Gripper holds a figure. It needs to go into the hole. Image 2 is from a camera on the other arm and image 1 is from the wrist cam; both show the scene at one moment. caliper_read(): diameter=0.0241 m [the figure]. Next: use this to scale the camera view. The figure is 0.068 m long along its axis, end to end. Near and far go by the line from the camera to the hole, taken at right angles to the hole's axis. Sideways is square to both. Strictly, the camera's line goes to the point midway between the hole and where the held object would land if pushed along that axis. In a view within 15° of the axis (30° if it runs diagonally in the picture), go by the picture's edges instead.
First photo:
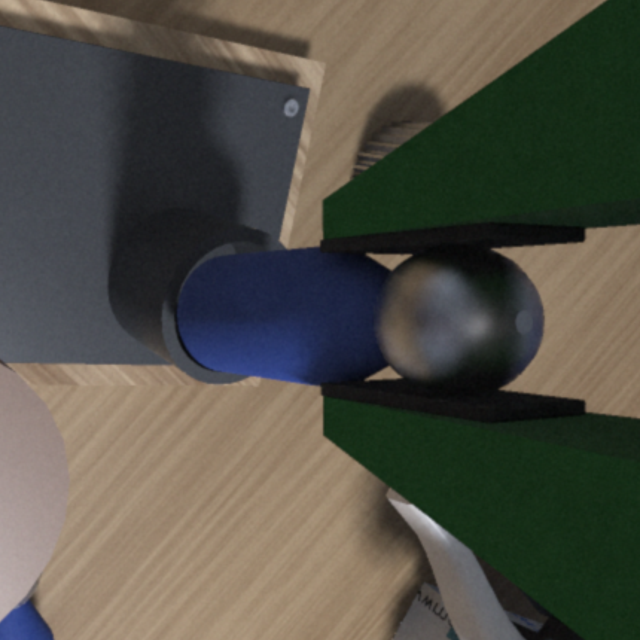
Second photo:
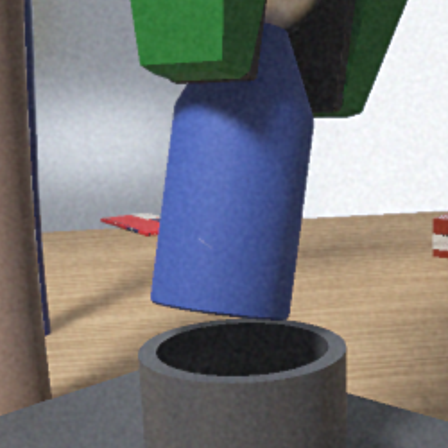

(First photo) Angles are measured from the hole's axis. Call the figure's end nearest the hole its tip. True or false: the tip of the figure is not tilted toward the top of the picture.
True
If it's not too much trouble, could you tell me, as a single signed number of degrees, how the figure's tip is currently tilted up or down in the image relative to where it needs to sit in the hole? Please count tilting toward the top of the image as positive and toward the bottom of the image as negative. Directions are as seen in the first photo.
-14°
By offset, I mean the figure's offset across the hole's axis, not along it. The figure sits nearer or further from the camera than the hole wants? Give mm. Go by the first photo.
Nearer, 5.1 mm.
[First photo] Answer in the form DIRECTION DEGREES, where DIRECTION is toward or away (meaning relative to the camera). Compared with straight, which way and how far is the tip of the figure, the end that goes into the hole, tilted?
away 6
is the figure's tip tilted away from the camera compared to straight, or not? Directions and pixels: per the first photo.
yes
